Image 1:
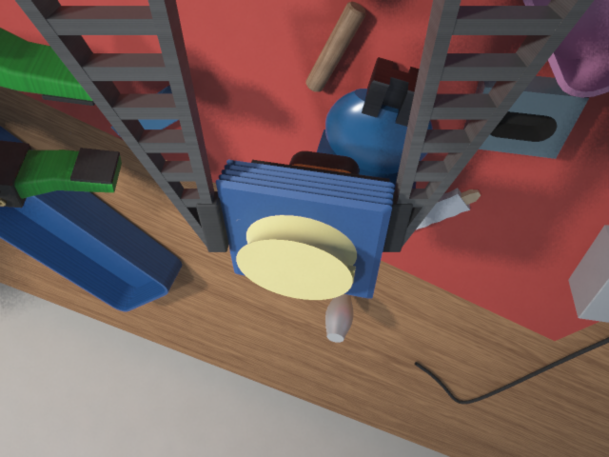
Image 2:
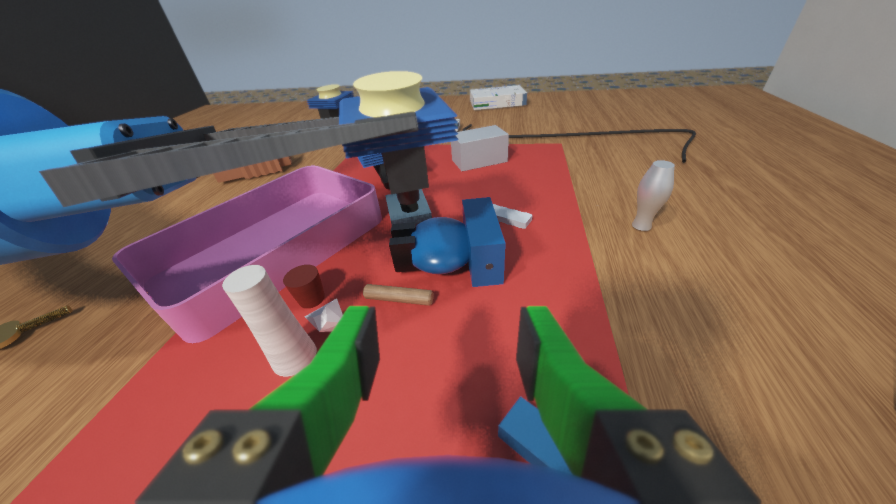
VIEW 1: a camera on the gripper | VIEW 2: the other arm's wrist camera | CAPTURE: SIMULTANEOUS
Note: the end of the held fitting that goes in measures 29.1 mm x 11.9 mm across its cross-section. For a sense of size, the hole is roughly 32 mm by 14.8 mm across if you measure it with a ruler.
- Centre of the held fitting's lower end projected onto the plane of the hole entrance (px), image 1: [345, 96]
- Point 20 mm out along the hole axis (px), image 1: [526, 151]
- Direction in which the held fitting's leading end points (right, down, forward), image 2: [0.07, 0.77, 0.63]
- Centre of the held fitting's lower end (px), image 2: [406, 192]
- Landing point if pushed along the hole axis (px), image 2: [419, 267]

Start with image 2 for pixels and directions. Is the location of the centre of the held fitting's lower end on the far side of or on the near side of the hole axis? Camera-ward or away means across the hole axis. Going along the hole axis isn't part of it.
Near side

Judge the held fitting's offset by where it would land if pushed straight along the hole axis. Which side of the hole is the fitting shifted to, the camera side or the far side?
The camera side, 86.7 mm.
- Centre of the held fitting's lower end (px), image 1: [325, 164]

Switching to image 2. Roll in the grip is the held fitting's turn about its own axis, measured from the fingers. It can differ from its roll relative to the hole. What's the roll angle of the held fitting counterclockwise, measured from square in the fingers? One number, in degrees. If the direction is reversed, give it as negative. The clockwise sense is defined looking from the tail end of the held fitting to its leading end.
0
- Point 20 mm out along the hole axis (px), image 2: [405, 182]
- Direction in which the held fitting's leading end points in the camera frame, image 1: [0.22, -0.72, 0.66]
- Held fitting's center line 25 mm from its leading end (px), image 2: [399, 149]

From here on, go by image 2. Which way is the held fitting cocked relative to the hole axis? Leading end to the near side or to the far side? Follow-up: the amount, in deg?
0°
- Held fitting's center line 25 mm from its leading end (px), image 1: [313, 205]
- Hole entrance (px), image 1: [520, 126]
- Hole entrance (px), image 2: [408, 203]

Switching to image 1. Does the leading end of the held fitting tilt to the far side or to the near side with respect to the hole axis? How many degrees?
0°

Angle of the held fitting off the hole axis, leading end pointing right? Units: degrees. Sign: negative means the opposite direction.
0
